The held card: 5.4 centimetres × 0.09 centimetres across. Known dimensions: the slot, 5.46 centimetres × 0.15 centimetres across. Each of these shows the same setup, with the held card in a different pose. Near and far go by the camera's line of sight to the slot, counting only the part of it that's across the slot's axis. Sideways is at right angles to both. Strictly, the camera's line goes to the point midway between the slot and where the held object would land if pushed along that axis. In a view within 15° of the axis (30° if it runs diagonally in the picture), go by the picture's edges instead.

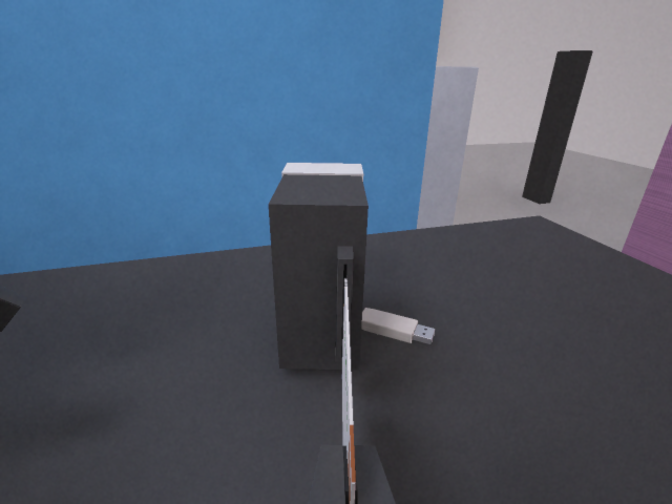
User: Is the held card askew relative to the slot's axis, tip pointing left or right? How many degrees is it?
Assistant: 0 degrees

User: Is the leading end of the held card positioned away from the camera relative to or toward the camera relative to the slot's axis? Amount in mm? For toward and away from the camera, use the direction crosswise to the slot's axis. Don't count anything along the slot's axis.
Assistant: 0.0 mm

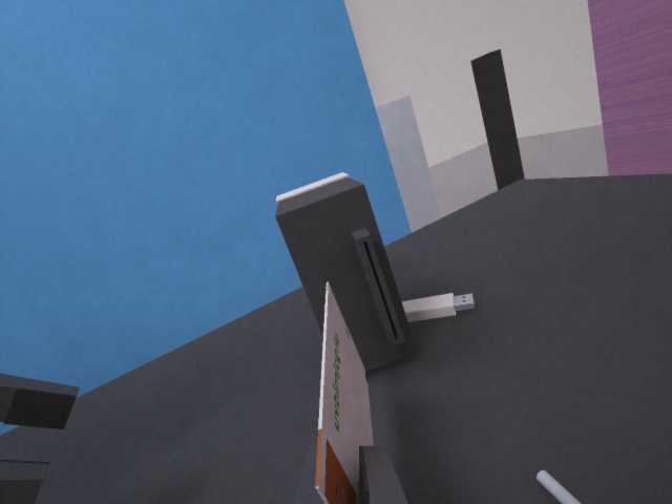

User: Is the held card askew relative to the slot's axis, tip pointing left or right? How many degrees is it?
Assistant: 11 degrees right

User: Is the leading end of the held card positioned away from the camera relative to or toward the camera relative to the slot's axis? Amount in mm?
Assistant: 3.0 mm away

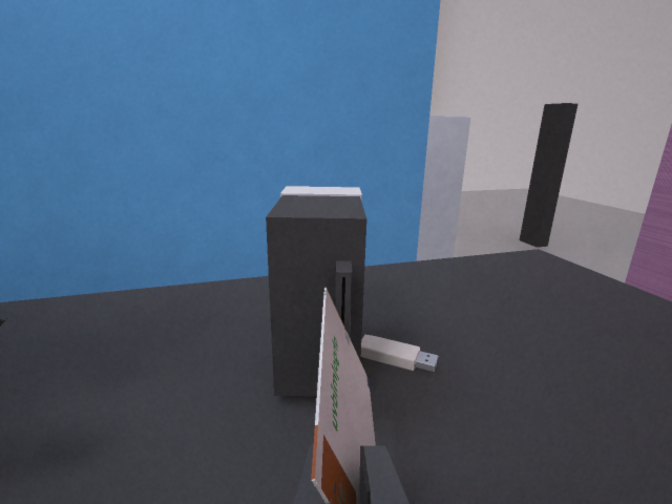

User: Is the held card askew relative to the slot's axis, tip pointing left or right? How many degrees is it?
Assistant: 0 degrees

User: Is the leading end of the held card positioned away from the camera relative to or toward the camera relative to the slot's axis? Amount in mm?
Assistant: 0.7 mm away

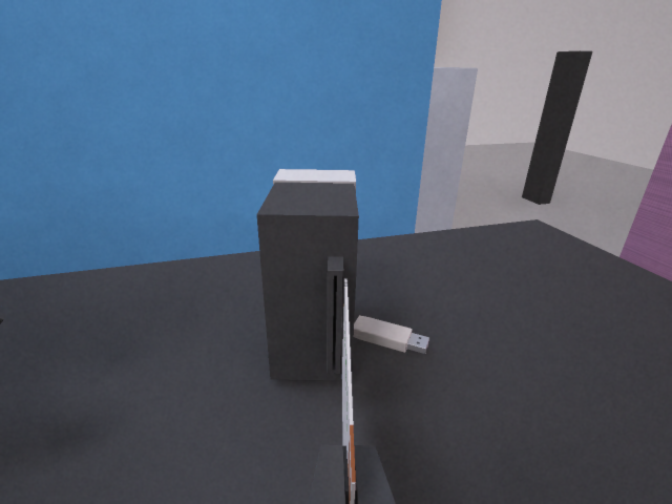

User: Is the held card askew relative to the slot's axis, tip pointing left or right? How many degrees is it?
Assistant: 0 degrees

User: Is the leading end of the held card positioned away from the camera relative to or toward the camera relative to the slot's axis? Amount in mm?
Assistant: 3.0 mm toward
